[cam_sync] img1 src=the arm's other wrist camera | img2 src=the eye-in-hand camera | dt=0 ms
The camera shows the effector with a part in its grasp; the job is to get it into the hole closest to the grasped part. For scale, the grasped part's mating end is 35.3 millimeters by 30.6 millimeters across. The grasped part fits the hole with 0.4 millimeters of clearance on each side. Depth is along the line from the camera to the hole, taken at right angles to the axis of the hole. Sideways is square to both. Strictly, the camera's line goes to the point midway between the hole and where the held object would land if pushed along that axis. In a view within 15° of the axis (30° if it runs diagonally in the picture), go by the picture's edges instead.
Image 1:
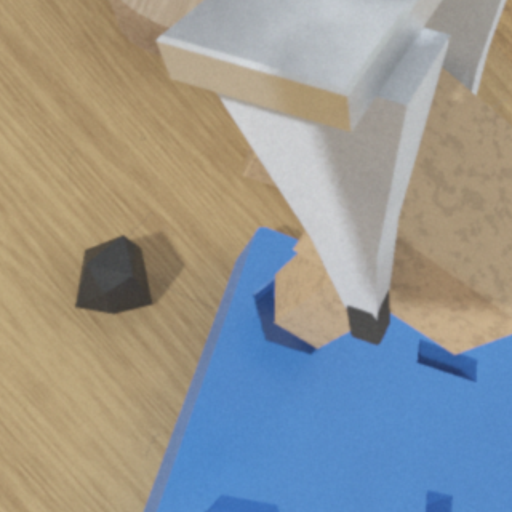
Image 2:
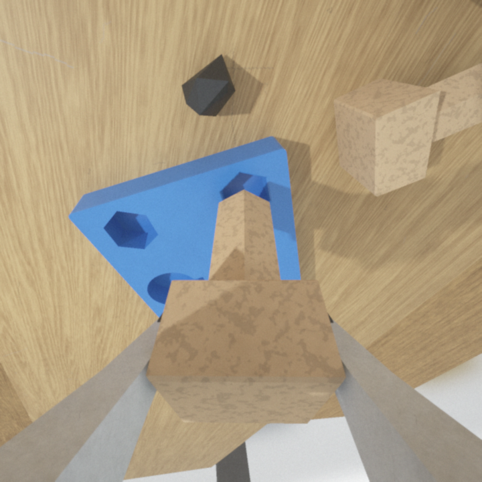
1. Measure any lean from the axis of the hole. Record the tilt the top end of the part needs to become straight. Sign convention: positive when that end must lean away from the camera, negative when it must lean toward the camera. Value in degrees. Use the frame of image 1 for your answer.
9°

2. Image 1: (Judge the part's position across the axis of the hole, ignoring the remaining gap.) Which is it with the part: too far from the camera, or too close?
Too close to the camera, 4.4 mm.

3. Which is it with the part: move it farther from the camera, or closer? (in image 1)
Move it farther from the camera, 4.4 mm.

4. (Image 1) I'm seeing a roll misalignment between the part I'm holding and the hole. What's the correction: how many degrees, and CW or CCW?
13° CCW

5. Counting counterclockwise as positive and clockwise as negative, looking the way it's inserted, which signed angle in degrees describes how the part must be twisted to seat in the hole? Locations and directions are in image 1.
13°

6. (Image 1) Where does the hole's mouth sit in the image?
[299, 309]

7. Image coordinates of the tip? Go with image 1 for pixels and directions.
[316, 301]

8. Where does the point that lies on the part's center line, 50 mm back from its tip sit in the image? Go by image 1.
[377, 257]

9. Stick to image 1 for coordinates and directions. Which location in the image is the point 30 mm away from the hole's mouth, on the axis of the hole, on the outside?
[332, 276]

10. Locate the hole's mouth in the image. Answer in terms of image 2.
[246, 196]

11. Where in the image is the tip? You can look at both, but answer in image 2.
[244, 213]

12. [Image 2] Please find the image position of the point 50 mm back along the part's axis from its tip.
[244, 274]

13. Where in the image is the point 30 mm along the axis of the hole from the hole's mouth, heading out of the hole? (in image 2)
[255, 221]

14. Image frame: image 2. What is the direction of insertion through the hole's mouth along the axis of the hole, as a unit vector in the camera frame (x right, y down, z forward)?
[-0.15, -0.64, 0.75]

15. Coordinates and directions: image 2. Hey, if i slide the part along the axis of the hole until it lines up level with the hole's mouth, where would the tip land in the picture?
[239, 198]

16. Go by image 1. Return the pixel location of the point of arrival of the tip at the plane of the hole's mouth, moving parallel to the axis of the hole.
[296, 320]
